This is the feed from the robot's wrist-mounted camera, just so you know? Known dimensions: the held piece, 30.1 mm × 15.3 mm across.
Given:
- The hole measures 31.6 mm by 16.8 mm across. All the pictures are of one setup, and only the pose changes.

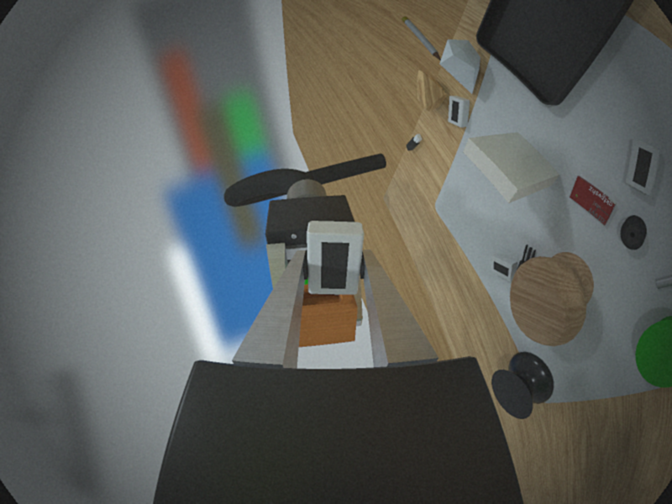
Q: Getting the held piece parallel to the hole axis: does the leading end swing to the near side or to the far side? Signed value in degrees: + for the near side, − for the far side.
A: -0.3

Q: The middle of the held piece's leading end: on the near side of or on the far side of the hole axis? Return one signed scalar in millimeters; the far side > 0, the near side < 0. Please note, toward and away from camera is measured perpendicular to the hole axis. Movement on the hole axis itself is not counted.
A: -9

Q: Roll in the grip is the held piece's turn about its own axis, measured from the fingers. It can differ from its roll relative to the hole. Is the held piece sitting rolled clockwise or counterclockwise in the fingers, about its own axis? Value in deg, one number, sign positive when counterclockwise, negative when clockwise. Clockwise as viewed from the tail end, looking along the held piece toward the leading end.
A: 0.0

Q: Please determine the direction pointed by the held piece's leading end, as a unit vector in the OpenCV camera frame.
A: [-0.04, 0.84, 0.54]

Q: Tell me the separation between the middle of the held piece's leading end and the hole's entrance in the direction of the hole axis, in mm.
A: 15

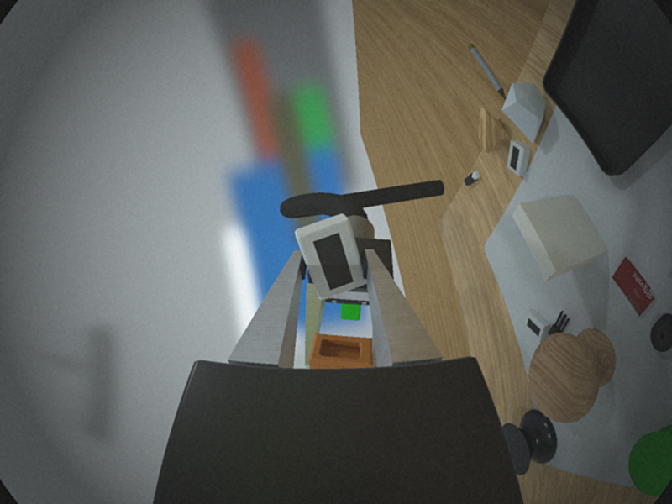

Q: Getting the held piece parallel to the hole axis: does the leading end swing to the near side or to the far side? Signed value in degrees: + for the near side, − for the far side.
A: -7.4

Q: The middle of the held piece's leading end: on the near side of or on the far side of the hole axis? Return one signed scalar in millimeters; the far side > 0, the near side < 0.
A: 3

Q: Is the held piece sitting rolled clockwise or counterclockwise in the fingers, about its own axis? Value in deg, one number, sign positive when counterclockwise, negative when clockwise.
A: 11.6

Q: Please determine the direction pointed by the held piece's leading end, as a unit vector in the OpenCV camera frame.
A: [0.27, 0.87, 0.41]

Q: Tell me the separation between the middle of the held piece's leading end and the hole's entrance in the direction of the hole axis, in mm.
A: 64

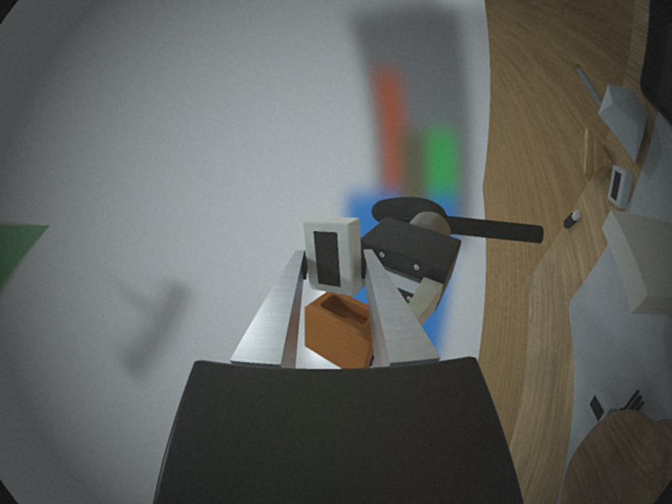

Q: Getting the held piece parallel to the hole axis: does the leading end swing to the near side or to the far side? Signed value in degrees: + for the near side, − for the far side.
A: -7.4

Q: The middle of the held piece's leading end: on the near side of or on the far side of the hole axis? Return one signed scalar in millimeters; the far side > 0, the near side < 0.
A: 3

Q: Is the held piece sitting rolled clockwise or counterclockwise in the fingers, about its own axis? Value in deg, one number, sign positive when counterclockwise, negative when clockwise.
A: -26.5

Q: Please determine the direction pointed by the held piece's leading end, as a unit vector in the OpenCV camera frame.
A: [0.06, 0.95, 0.32]

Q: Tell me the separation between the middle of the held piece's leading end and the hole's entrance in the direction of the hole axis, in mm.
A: 14

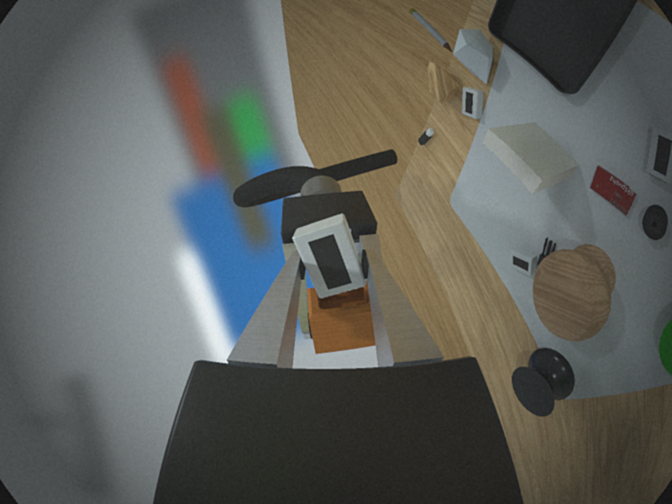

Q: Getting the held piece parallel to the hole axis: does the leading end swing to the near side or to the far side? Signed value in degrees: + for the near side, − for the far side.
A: -8.6

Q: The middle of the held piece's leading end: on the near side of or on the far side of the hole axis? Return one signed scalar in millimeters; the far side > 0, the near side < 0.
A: 0

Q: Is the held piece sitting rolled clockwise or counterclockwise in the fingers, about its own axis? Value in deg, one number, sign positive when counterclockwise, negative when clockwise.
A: -1.6

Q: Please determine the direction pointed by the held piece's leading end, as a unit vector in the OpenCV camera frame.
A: [0.33, 0.86, 0.39]

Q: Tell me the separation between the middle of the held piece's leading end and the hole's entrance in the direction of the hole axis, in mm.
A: 9

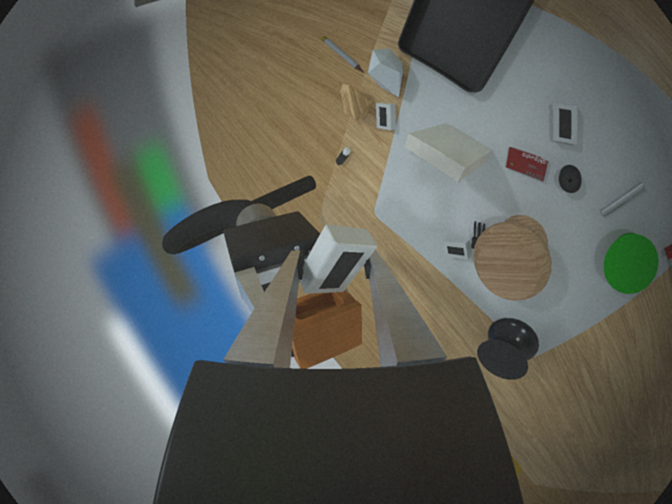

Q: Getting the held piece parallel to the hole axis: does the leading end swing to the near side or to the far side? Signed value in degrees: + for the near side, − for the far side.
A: 17.6

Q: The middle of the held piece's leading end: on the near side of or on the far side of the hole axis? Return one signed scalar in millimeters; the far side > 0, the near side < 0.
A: 6

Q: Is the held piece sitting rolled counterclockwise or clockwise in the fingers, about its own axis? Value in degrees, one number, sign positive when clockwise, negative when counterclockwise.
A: -23.6

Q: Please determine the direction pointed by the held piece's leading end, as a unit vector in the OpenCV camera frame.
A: [-0.44, 0.69, 0.58]

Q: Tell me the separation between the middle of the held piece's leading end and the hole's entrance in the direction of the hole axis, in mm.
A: 11

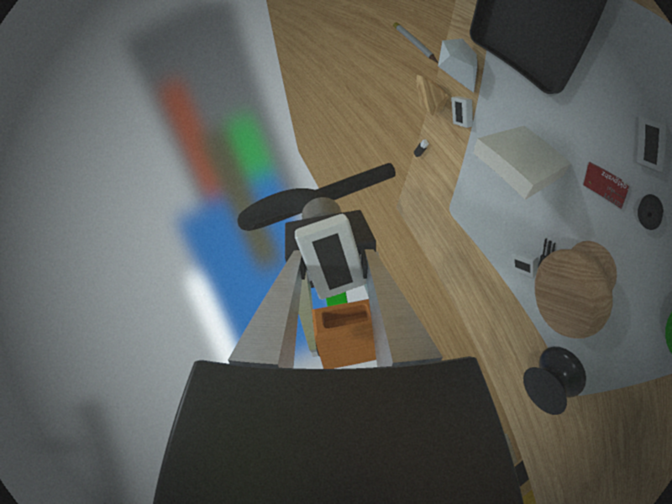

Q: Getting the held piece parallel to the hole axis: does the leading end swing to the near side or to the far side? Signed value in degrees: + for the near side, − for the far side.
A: -5.1

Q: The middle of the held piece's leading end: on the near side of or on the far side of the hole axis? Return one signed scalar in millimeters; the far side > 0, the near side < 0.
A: 0

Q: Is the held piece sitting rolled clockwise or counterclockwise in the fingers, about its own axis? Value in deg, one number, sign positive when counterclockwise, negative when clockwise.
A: 8.6

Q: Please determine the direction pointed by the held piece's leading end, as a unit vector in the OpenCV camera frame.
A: [0.28, 0.87, 0.41]

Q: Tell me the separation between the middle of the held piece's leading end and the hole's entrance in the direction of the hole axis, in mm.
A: 26
